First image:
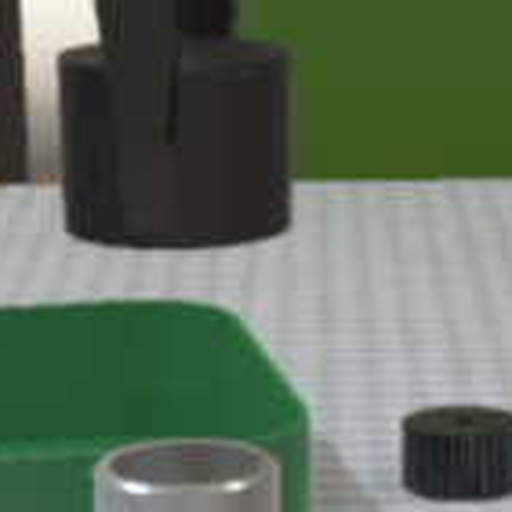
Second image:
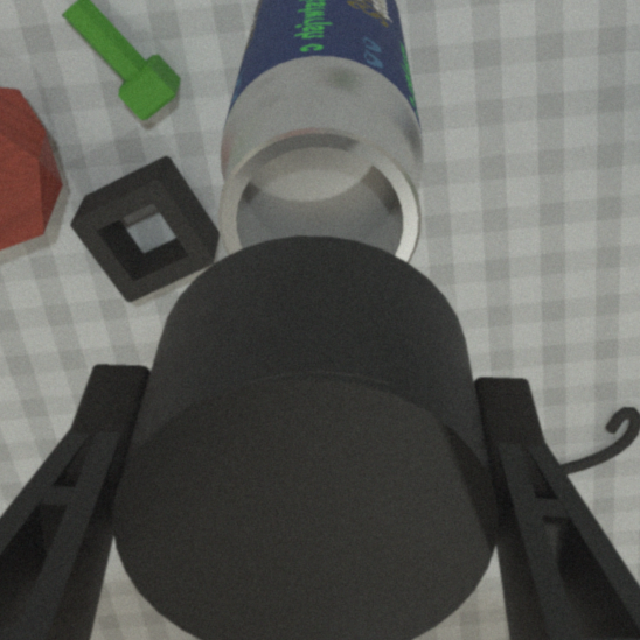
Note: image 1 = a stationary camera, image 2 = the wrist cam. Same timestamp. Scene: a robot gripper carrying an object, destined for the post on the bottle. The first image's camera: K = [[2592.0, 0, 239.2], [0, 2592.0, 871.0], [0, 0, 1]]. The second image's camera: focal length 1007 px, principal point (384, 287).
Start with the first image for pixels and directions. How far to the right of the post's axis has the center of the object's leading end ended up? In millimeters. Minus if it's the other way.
0
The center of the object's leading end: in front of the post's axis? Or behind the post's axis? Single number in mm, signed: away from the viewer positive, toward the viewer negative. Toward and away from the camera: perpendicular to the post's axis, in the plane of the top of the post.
0
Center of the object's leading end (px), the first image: (178, 227)
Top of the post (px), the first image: (186, 463)
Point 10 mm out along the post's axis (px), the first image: (184, 404)
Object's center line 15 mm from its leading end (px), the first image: (175, 131)
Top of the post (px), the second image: (320, 224)
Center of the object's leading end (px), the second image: (314, 371)
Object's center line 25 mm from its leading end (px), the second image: (307, 519)
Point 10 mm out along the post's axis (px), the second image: (319, 256)
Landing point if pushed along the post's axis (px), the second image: (320, 223)
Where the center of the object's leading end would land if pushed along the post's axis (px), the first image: (184, 463)
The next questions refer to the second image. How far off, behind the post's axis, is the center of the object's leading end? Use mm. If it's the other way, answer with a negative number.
0
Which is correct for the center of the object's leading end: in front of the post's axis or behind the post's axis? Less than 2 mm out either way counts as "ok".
ok
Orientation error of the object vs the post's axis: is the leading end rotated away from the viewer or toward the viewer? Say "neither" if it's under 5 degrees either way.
neither
